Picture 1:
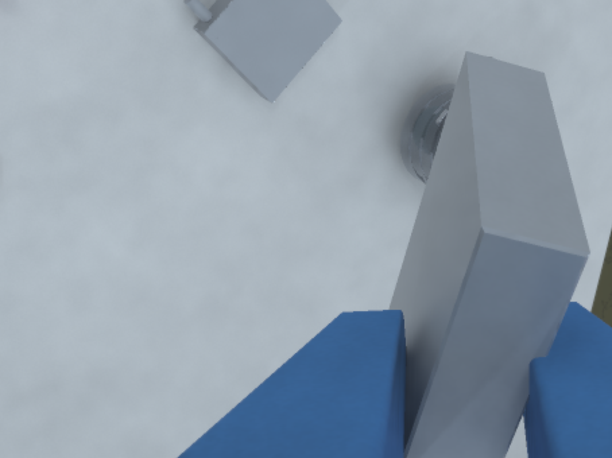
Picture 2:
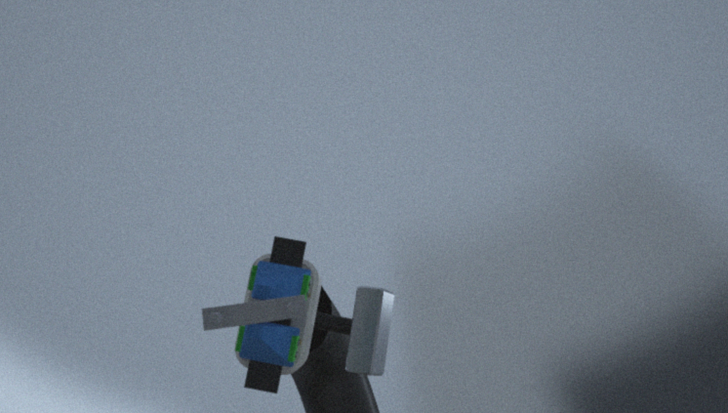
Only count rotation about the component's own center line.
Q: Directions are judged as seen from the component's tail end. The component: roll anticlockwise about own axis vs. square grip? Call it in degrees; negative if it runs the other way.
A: -18
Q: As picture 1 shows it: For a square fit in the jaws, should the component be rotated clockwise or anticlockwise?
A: anticlockwise
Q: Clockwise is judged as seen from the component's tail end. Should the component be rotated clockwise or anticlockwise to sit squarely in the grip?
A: anticlockwise
